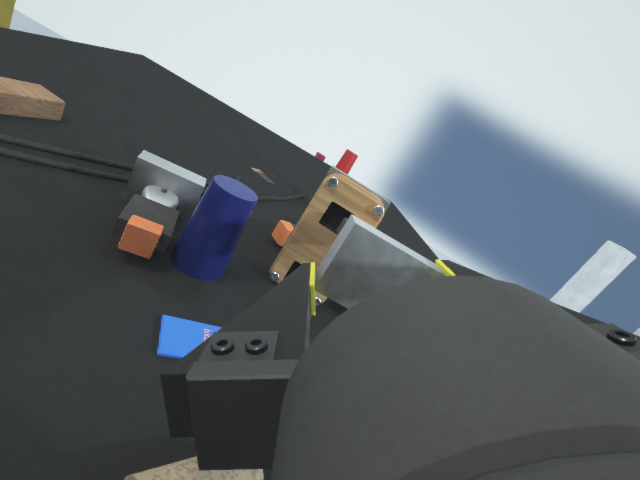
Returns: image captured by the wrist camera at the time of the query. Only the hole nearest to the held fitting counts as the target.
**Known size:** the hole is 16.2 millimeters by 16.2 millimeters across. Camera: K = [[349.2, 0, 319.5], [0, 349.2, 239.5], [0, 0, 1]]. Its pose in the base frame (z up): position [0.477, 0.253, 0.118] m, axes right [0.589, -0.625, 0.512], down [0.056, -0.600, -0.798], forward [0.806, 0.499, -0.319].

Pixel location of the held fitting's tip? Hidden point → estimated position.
(357, 231)
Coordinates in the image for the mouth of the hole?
(336, 218)
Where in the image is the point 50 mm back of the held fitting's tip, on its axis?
(368, 256)
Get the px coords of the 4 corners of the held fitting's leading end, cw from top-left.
(353, 215), (374, 227), (361, 247), (340, 236)
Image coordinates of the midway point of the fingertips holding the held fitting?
(374, 274)
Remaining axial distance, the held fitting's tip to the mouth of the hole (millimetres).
Unclear from nearly end-on: roughly 0 to 6 mm. A look from the side would help.
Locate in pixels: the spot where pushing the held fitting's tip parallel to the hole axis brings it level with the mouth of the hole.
(357, 230)
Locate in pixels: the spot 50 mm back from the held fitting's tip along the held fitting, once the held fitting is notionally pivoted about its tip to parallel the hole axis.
(355, 260)
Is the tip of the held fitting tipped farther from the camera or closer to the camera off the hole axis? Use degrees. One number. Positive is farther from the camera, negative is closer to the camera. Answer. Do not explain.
+4
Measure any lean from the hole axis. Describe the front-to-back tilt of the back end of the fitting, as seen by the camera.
Leaning toward the camera
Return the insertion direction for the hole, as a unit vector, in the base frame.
[0.81, 0.58, 0.00]
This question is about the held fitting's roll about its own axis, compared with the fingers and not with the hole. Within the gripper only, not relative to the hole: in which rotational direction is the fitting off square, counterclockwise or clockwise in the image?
Clockwise
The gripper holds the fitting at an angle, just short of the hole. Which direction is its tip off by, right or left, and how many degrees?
Left, 7 degrees
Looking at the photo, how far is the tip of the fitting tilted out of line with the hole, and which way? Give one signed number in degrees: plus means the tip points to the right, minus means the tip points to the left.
-7°
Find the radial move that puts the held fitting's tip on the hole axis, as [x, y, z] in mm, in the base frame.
[-9.0, 12.5, -0.7]
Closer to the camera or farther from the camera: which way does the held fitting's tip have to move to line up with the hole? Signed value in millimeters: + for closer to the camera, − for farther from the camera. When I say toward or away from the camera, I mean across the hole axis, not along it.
+5.5
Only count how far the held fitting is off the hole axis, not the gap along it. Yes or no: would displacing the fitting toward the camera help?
Yes
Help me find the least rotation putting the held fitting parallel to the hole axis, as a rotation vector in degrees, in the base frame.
[3, -5, -5]
